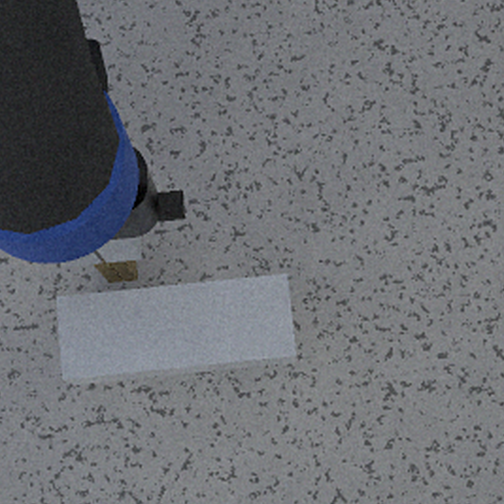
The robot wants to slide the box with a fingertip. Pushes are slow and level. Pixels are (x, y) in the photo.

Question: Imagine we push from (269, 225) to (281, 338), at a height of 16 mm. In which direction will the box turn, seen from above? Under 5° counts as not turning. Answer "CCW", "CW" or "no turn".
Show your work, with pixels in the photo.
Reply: In the photo, it goes mostly down.
The center of mass is at (178, 330).
The push's line passes right of the center of mass.
Pushing down, right of the center of mass, turns it clockwise.
Answer: CW
